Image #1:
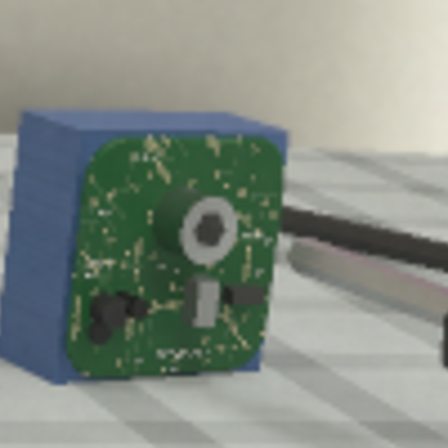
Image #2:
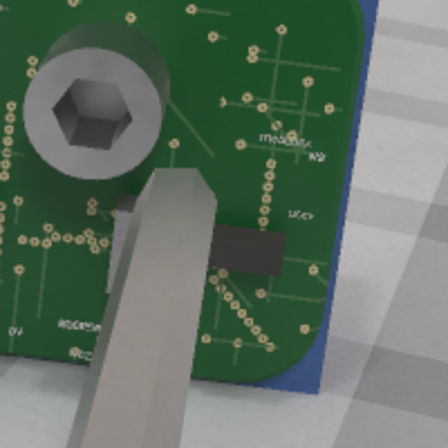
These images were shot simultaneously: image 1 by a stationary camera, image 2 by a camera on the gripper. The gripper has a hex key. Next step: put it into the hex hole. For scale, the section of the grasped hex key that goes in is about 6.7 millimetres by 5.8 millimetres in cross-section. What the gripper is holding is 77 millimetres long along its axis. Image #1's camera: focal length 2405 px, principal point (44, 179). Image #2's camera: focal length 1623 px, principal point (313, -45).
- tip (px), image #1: (299, 254)
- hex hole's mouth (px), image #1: (209, 230)
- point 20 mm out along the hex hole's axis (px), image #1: (278, 256)
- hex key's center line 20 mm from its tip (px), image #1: (373, 281)
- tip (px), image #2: (177, 199)
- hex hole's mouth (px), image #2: (92, 114)
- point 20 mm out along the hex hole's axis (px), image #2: (58, 196)
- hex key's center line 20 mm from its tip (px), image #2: (154, 305)
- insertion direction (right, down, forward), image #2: [0.00, -0.23, 0.97]
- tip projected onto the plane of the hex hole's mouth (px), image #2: (190, 138)
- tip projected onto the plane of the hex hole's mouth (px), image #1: (248, 235)
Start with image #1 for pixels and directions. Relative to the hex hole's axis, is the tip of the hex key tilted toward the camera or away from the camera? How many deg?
0°
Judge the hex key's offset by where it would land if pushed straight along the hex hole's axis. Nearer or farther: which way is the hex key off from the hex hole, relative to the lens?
Farther
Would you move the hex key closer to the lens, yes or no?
Yes
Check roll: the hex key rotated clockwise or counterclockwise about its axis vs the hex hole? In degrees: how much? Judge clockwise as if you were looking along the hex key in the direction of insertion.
8° counterclockwise
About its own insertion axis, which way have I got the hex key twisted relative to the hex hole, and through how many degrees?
Counterclockwise, through 8 degrees.
